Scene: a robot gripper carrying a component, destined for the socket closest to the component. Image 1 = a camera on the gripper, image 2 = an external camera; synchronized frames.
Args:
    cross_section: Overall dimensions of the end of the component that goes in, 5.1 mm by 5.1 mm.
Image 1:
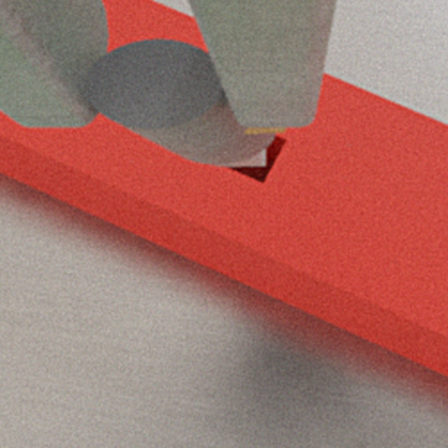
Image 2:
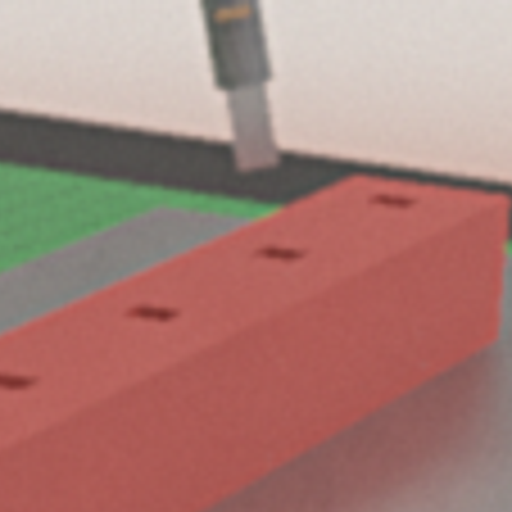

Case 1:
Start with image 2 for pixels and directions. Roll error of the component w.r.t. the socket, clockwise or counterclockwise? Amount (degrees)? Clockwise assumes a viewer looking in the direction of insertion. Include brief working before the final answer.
Across its tip, its midline runs from (238, 169) to (278, 161)
Matched to the socket, that would run from (240, 168) to (277, 162)
So it's rolled about 25° counterclockwise
=> Counterclockwise, 25°

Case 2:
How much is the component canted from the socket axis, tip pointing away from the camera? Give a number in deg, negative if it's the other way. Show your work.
If it were straight, the component would be seen about 79° from end-on
It's seen about 84° from end-on
Its tail end leans 84 - 79 = 5° farther from the camera, so its tip points closer to the camera
=> -5

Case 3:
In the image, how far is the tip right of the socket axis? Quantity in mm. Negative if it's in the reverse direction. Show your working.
Tip at (258, 165), socket at (279, 253)
Gap along the axis ≈ 11.0 mm
Pushed straight in, it lands at (254, 253)
Its miss has a component of 25.6 px left
Scale that way ≈ 7.96 px/mm
Offset = 25.6 / 7.96 = 3.2 mm
=> -3.2

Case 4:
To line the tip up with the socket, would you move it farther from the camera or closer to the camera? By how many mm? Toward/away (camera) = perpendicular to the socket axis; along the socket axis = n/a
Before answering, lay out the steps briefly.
Image 2: tip at (258, 165), socket at (279, 253)
Image 1: tip at (242, 142), socket at (252, 151)
Let g be the gap along the axis, d the offset away from image 2's camera, and s the offset to the right in image 2
s ≈ -3.2 mm
In image 2 it looks 10.6 mm out along the axis: 0.98 g + 0.21 d = 10.6
In image 1 it looks -0.7 mm across the axis (right is positive): -0.93 d + 0.36 s = -0.7
Solving: g = 10.9 mm, d = -0.5 mm
=> Farther, 0.5 mm

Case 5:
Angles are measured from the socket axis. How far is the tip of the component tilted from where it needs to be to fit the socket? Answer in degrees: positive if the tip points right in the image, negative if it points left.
+13°

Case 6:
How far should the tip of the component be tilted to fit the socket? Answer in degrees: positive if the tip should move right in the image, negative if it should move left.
-13°
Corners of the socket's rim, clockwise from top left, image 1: (241, 120), (287, 139), (263, 183), (217, 163)
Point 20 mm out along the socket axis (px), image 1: (229, 78)
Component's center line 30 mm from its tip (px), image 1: (161, 87)
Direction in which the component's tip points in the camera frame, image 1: [0.09, 0.17, 0.98]
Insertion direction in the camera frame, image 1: [0.00, 0.39, 0.92]
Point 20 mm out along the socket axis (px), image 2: (288, 93)
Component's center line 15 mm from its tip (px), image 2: (237, 43)
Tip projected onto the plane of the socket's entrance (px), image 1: (254, 178)
